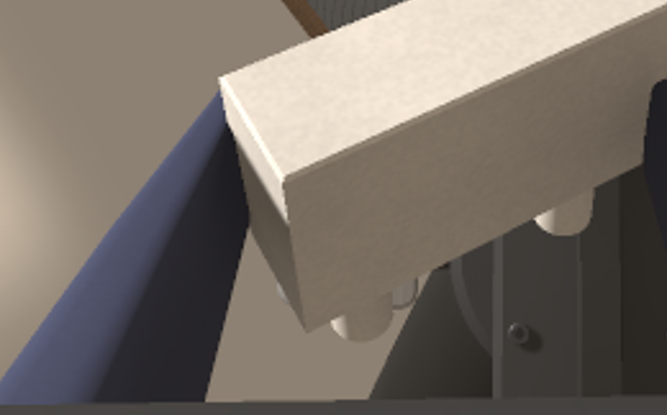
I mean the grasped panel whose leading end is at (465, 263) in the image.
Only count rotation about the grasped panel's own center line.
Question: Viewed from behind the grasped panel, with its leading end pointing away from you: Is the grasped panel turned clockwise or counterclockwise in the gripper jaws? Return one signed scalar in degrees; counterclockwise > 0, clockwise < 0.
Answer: 30
